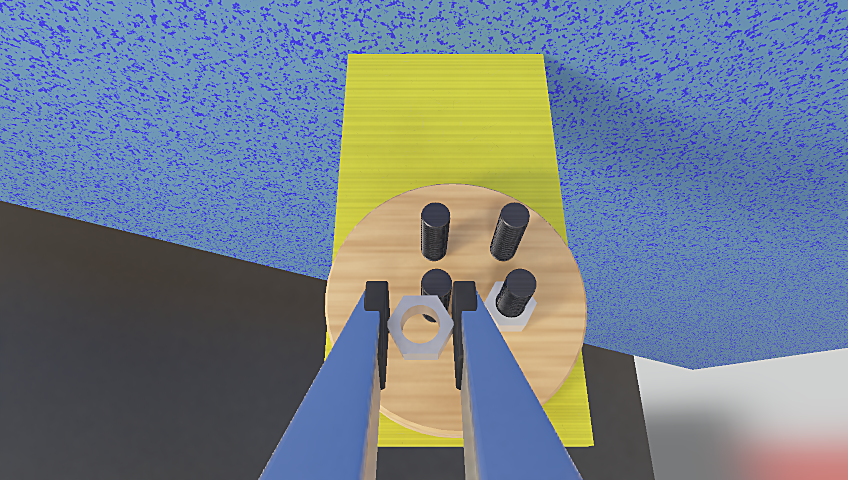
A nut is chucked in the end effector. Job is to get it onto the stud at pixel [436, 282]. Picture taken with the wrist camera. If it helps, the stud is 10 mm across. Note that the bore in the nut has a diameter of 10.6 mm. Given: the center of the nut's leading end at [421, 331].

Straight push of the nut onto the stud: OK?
Not yet. Shift the nut 3.9 mm right and 17.9 mm to the far side. Then slide it straight on.
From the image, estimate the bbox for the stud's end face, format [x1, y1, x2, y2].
[421, 268, 452, 297]
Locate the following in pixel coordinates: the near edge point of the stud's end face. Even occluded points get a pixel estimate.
[436, 297]
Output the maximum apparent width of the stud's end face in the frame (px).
31 px
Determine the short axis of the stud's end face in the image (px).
29 px
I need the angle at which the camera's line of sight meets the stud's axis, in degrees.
20.0°
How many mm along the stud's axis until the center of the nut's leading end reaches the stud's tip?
7.6 mm
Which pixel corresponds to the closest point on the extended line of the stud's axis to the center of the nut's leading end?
[437, 273]
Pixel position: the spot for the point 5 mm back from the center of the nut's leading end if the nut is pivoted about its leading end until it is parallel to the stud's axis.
[421, 327]
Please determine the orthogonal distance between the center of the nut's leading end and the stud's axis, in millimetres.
18.3 mm
